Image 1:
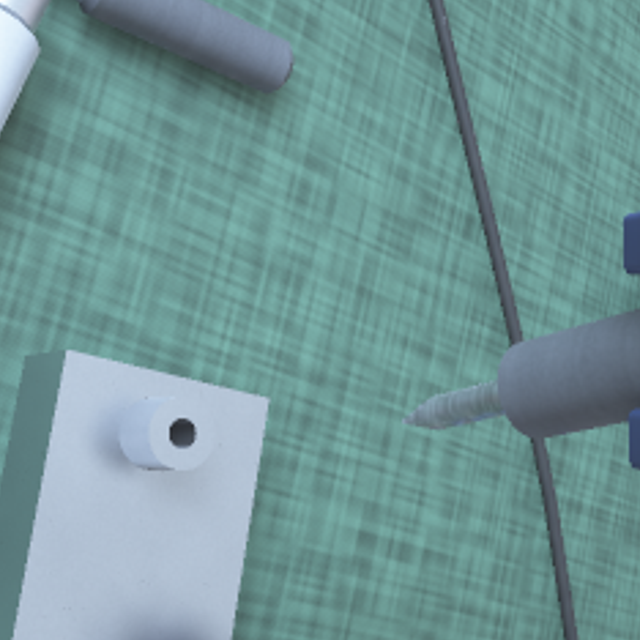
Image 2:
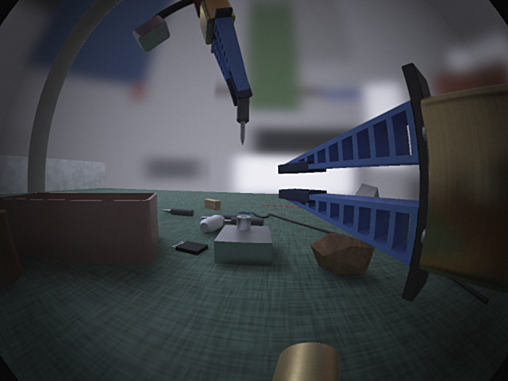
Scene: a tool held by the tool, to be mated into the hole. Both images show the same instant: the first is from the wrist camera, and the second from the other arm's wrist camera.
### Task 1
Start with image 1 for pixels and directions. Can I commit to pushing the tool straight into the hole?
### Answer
No. Tilt the tool's back end 7.7 degrees down in the image, pivoting on its tip. Shift the tool 1.3 mm down in the image and 3.0 mm away from the camera. Then guide it straight in.
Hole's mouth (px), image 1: (182, 433)
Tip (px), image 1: (404, 421)
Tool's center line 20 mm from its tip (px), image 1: (490, 400)
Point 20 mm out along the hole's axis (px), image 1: (233, 432)
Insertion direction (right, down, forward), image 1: [-0.67, 0.03, 0.74]
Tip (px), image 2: (242, 145)
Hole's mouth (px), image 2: (243, 216)
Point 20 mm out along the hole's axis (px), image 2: (244, 197)
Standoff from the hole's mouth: 75.9 mm
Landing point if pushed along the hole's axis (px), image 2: (240, 216)
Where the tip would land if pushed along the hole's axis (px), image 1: (169, 427)
